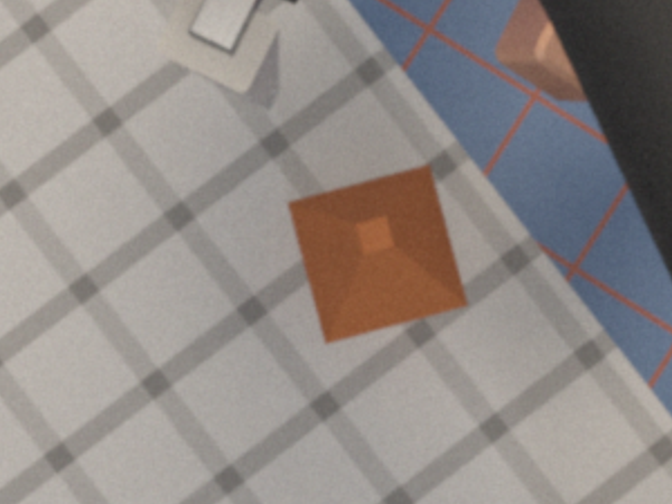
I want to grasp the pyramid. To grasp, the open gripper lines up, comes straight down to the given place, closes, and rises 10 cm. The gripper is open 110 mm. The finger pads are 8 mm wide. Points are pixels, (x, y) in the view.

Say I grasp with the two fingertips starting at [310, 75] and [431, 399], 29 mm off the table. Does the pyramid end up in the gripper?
Yes
